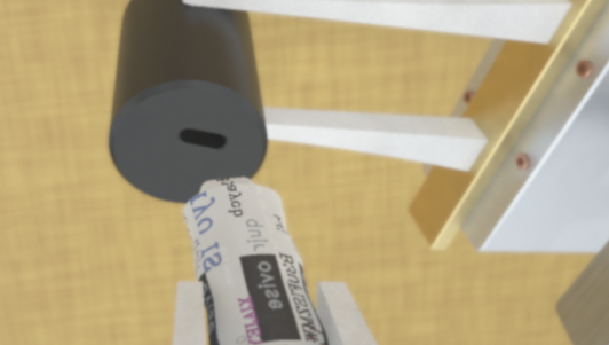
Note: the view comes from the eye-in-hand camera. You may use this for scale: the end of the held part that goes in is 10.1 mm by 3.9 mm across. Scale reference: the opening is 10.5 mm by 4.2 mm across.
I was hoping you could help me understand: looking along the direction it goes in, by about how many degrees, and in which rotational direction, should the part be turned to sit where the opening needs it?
15° clockwise

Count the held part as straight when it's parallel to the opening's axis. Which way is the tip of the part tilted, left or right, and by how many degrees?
Left, 7 degrees

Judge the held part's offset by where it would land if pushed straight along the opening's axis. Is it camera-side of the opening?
Yes.

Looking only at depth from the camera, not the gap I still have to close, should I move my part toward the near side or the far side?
Toward the far side.

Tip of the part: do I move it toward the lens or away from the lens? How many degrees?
Away from the lens, 2°

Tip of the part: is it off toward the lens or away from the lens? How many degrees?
Toward the lens, 2°

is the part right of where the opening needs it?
yes

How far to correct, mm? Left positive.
4 mm

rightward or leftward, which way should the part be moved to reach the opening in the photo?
leftward
